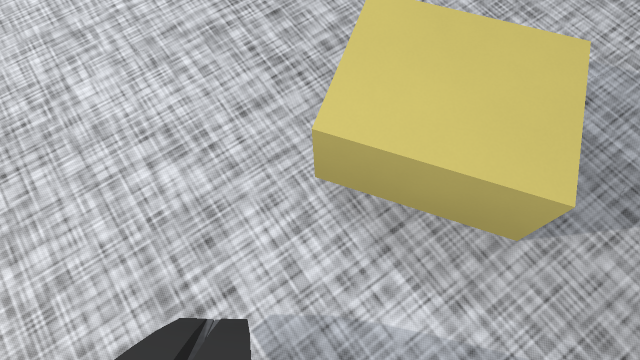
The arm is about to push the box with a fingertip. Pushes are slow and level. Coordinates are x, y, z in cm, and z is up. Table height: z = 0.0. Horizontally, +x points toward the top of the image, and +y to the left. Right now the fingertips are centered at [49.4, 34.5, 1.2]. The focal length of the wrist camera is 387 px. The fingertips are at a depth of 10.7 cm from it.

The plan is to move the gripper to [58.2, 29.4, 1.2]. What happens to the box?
It slides, and turns clockwise by about 40° (seen from above).

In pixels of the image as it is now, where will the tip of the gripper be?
[379, 68]

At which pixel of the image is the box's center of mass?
[442, 114]

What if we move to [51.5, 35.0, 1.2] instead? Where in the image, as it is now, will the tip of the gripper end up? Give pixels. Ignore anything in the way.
[204, 247]

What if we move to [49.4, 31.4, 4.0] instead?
[324, 316]

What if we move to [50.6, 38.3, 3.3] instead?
[40, 265]
